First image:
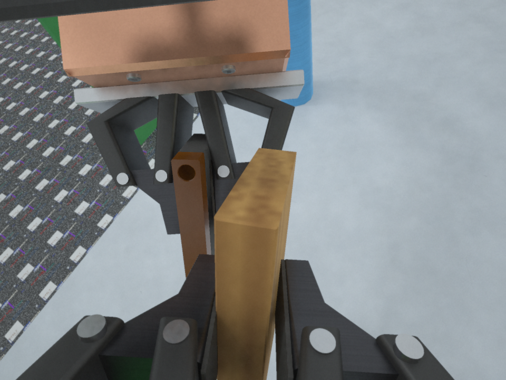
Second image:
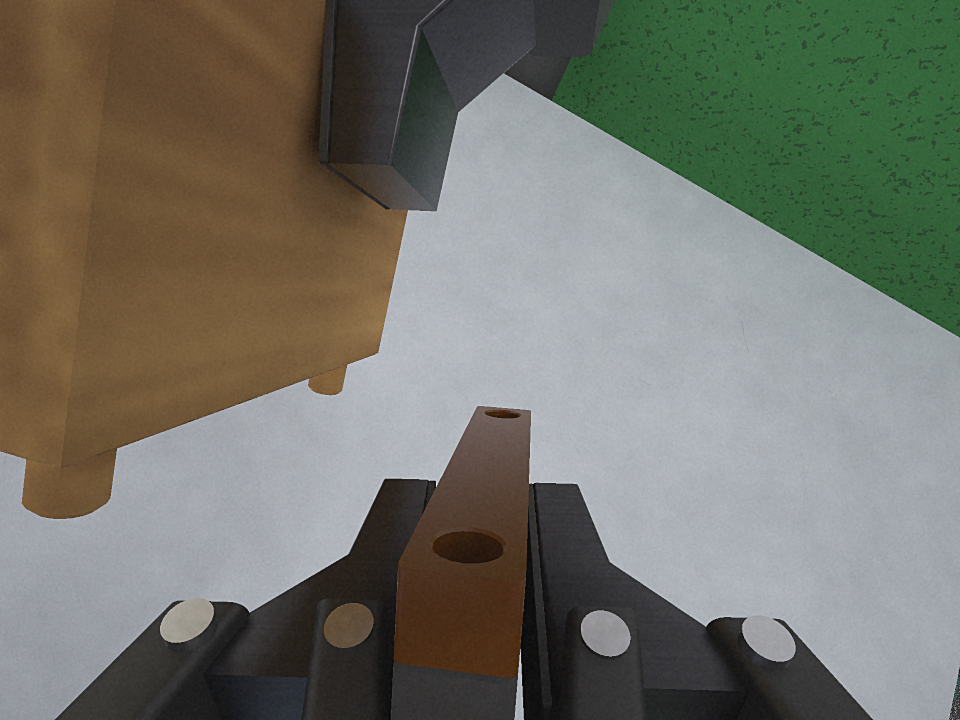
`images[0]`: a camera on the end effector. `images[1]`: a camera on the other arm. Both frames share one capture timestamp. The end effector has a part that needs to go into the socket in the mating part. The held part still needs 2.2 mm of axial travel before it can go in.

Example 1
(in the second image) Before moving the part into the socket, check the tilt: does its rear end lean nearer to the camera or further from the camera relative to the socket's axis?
Nearer

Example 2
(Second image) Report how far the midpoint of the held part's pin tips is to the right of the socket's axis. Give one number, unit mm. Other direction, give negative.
-30

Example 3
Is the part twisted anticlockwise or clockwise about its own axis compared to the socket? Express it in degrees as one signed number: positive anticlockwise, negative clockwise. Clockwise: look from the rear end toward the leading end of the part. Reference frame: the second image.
-2

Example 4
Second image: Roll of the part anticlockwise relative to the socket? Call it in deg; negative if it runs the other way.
-2

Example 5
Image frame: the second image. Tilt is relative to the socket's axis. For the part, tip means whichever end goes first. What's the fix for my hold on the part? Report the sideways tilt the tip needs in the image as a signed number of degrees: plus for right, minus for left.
9°

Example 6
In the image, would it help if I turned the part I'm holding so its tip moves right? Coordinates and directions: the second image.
Yes
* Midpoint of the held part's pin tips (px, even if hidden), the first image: (273, 226)
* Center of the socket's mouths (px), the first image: (192, 231)
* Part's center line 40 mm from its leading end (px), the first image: (247, 318)
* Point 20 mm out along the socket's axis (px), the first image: (177, 268)
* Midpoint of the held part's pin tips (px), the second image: (241, 427)
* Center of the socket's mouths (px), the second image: (491, 456)
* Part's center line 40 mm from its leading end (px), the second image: (301, 81)
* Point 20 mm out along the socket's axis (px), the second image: (502, 295)
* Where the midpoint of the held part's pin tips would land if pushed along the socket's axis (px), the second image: (241, 445)
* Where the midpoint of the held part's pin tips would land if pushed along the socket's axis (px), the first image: (273, 223)
